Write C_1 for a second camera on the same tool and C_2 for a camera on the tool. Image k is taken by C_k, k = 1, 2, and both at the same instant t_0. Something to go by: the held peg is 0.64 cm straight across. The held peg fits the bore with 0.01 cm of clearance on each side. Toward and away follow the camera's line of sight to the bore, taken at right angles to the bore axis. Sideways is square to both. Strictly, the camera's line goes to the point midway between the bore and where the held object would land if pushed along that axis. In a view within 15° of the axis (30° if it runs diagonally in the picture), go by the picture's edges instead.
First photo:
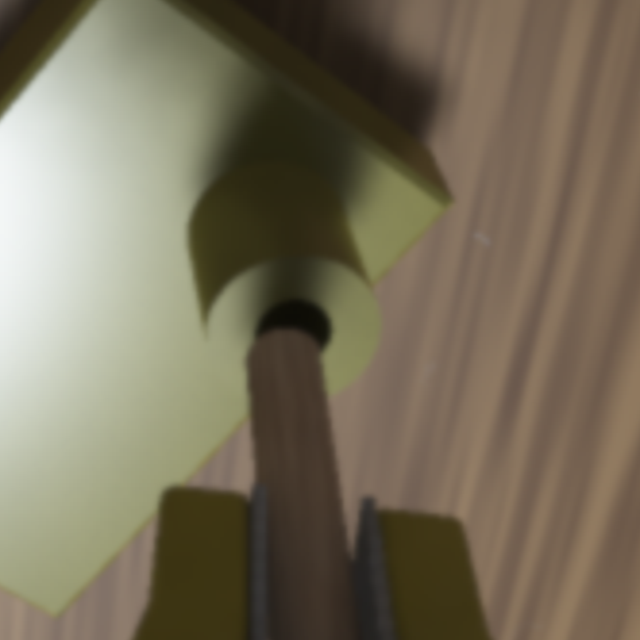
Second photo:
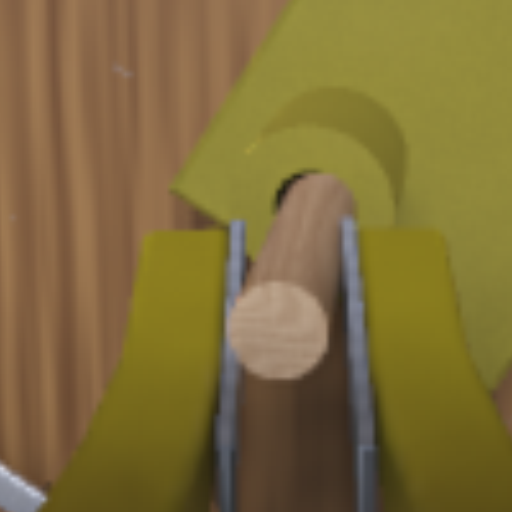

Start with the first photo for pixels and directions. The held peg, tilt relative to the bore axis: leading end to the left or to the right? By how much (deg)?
Right, 5°
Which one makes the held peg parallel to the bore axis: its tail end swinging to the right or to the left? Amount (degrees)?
Right, 5°
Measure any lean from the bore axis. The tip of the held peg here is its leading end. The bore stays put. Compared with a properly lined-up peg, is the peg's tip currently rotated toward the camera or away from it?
The tip is rotated 3° toward the camera.
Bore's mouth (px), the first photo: (293, 332)
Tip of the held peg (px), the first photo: (283, 360)
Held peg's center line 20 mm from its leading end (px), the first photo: (301, 518)
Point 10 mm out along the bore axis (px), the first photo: (311, 397)
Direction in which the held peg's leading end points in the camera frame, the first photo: [-0.05, -0.58, 0.81]
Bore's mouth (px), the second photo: (310, 207)
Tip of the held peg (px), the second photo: (319, 208)
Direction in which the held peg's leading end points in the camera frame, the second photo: [0.11, -0.16, 0.98]
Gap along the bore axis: 3.2 mm
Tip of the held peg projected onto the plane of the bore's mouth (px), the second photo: (323, 199)
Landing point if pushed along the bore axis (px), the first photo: (278, 340)
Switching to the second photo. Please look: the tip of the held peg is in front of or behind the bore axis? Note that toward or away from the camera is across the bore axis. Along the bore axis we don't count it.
In front
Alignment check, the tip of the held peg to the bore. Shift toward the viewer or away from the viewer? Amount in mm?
Away, 1.2 mm
